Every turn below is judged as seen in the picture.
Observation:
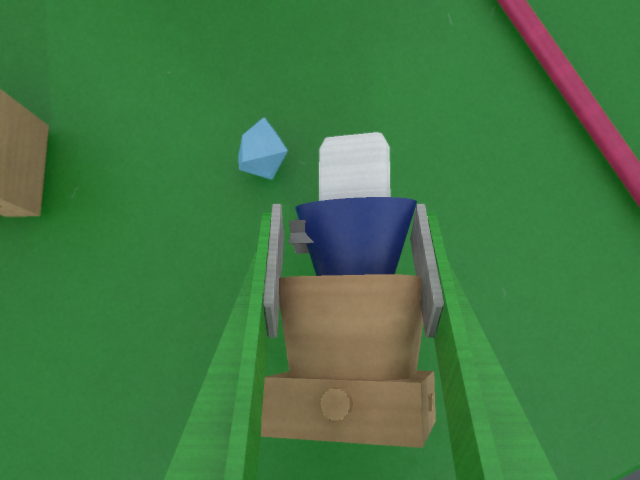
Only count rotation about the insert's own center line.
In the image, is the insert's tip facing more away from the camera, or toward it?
away
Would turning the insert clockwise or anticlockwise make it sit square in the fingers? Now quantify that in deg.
clockwise, 17 deg
